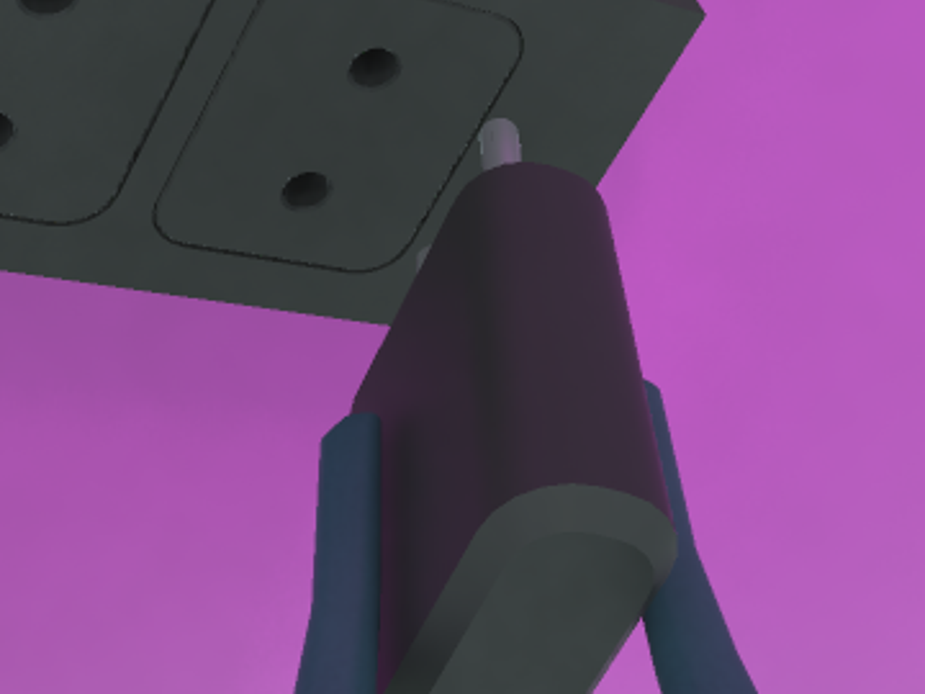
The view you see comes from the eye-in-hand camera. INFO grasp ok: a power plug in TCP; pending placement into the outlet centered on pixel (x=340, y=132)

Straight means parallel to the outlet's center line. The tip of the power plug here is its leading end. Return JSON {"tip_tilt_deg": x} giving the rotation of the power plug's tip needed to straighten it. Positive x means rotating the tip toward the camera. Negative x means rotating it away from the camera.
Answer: {"tip_tilt_deg": 7}

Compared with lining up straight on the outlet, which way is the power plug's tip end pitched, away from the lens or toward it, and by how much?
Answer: Away from the lens, 7°

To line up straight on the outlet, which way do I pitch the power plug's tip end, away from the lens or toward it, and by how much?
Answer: Toward the lens, 7°

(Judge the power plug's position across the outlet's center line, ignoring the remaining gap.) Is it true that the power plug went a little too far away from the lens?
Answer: Yes

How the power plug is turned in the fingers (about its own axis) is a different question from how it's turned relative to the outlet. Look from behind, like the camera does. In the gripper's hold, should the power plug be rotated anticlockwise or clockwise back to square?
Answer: It should be rotated anticlockwise by 30 degrees.

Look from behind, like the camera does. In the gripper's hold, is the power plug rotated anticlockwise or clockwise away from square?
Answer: It's rotated clockwise by 30 degrees.

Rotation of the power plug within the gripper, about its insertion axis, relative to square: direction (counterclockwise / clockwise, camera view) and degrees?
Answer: clockwise, 30°

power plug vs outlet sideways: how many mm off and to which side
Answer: 11.9 mm, right

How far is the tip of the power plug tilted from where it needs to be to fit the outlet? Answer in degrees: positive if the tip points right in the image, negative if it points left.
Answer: +10°

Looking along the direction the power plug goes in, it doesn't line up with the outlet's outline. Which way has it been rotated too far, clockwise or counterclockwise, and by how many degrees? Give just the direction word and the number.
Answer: counterclockwise 4

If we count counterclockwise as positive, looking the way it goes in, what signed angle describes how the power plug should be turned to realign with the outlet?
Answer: -4°

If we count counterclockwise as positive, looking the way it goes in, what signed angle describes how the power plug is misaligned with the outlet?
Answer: 4°
